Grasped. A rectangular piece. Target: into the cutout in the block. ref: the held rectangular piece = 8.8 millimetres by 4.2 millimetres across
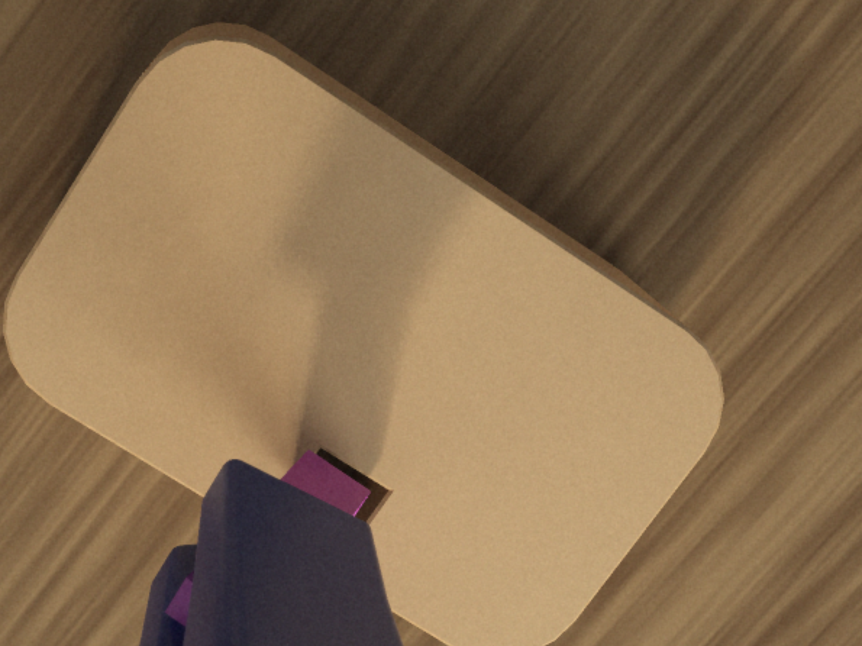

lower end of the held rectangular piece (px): [330, 484]
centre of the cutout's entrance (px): [342, 487]
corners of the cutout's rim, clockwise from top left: [320, 448], [389, 491], [364, 525], [296, 483]
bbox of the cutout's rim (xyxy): [296, 448, 389, 525]
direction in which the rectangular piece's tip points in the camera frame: [0.29, -0.22, 0.93]
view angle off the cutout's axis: 20.5°
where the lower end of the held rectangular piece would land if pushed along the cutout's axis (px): [329, 479]
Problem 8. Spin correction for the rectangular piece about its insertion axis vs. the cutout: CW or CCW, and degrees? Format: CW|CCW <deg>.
CW 3.1
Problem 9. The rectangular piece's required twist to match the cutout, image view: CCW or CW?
CW
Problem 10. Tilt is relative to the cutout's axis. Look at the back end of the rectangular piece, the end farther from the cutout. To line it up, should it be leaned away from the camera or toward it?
Away
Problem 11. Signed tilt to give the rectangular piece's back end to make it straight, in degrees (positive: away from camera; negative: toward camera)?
+5.6°
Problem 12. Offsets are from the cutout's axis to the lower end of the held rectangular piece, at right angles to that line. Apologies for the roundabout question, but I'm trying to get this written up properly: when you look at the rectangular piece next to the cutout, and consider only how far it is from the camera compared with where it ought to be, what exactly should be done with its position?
Move it farther from the camera
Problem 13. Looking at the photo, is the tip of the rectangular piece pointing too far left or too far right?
It's pointing too far right.
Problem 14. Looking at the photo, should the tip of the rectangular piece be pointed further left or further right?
It should be pointed further left.
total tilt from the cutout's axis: 17.6°
